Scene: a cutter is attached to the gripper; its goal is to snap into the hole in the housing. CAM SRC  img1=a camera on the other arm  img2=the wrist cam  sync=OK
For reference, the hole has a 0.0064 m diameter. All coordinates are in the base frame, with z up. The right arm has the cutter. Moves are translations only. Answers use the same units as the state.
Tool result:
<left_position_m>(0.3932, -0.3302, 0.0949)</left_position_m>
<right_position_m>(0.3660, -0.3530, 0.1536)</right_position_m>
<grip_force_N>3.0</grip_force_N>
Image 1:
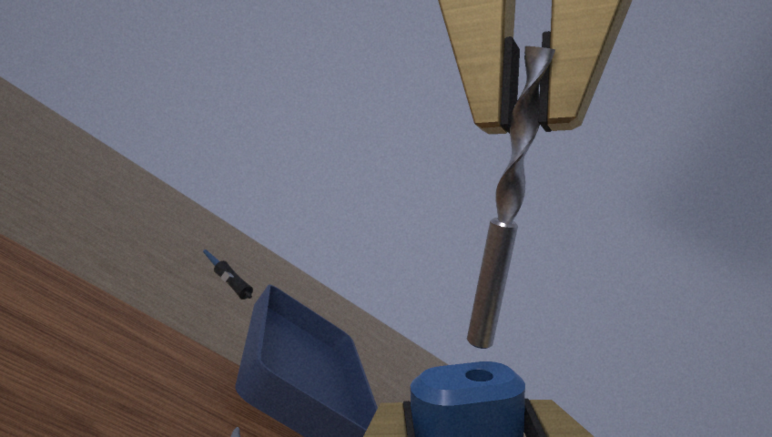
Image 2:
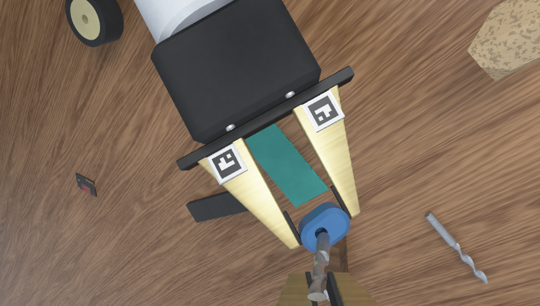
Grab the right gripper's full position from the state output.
(0.3660, -0.3530, 0.1536)
